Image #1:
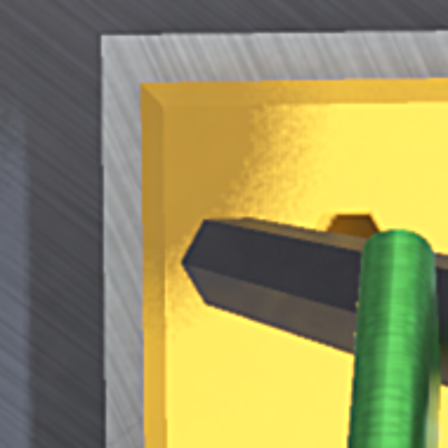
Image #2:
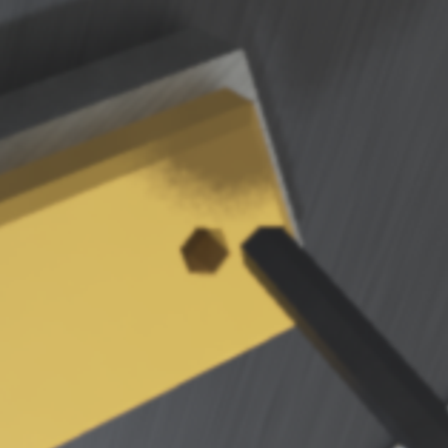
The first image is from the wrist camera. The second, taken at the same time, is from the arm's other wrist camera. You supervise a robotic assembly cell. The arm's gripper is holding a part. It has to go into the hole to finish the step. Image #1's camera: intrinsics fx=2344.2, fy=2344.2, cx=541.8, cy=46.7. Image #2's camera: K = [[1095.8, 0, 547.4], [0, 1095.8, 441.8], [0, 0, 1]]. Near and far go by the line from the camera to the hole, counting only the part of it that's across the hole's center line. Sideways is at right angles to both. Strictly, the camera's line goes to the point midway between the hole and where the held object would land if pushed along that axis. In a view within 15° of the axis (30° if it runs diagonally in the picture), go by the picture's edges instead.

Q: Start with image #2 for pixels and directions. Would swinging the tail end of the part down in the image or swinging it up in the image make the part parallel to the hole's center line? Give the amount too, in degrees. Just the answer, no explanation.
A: Up, 10°
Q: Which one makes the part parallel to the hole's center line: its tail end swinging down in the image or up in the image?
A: Up
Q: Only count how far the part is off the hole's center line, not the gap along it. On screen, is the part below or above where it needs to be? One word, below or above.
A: above
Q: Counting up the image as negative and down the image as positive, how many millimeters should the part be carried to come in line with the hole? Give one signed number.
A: +5 mm
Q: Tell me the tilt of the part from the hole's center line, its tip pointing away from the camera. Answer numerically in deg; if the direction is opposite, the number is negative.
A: -16
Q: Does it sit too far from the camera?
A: No.
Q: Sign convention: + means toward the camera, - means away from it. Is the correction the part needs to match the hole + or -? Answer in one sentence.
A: The correction is -.
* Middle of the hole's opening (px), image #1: (345, 254)
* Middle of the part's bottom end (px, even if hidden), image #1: (226, 260)
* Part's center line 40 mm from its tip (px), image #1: (409, 308)
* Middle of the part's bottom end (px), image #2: (261, 243)
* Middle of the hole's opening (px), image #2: (206, 251)
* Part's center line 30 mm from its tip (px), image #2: (399, 398)
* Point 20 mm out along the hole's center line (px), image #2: (272, 302)
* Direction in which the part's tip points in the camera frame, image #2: [-0.63, -0.66, 0.40]
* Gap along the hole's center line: 20 mm
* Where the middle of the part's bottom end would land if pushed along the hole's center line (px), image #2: (194, 195)
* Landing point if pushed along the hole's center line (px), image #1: (243, 243)
